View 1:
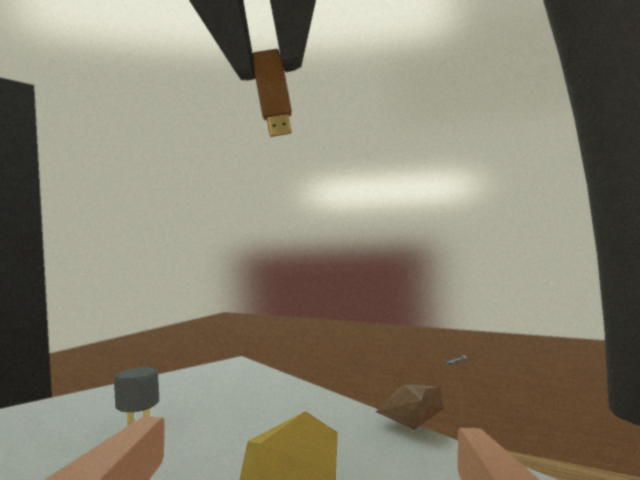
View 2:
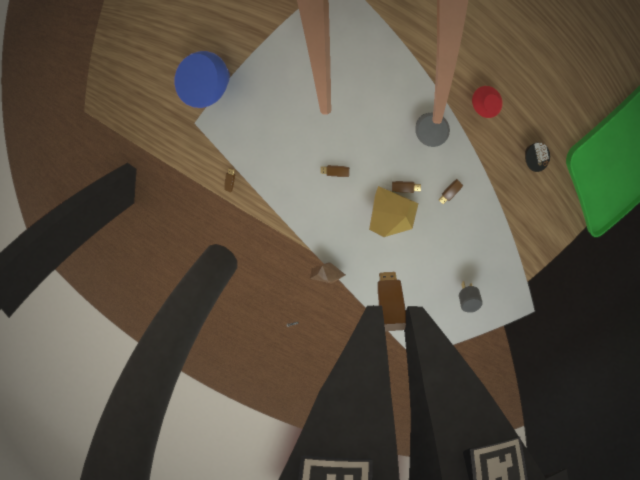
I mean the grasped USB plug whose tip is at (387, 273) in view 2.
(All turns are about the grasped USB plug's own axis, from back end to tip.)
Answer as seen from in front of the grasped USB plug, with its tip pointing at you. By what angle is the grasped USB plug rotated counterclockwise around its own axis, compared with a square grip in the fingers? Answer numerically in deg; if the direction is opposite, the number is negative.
-7
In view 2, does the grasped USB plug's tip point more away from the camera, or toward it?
away
